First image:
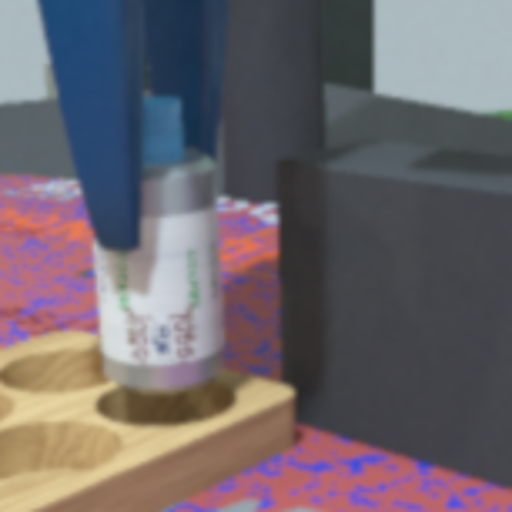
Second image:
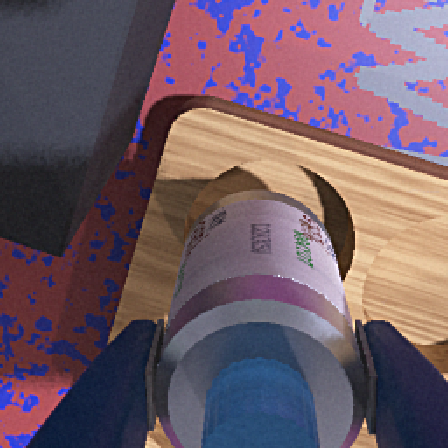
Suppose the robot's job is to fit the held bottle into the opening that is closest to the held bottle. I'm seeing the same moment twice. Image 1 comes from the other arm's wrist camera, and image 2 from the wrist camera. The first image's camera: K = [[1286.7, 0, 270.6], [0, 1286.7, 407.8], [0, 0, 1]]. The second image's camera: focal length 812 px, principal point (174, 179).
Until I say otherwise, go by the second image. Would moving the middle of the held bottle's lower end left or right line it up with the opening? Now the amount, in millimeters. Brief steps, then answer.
Leading end at (257, 257), opening at (268, 242)
Gap along the axis ≈ 5.2 mm
Pushed straight in, it lands at (257, 246)
Its miss has a component of 11.0 px left
Scale that way ≈ 5.33 px/mm
Offset = 11.0 / 5.33 = 2.1 mm
Answer: Right, 2.1 mm

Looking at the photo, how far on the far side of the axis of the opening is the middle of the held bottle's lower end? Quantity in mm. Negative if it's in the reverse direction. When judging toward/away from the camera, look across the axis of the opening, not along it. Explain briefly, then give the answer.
The second image: leading end at (257, 257), opening at (268, 242)
The first image: leading end at (165, 375), opening at (166, 400)
Let g be the gap along the axis, d the offset away from the second image's camera, and s the offset to the right in the second image
s ≈ -2.1 mm
In the second image it looks 2.6 mm out along the axis: 0.36 g + 0.93 d + 0.02 s = 2.6
In the first image it looks 5.7 mm out along the axis: 0.94 g + 0.16 d - 0.31 s = 5.7
Solving: g = 5.2 mm, d = 0.8 mm
Answer: 0.8
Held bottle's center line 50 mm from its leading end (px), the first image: (151, 154)
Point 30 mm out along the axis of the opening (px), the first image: (158, 272)
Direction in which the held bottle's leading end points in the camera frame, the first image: [0.03, 0.93, 0.36]
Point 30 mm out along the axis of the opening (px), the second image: (271, 312)
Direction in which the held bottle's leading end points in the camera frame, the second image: [0.09, -0.29, 0.95]
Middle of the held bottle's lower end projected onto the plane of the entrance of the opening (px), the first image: (166, 397)
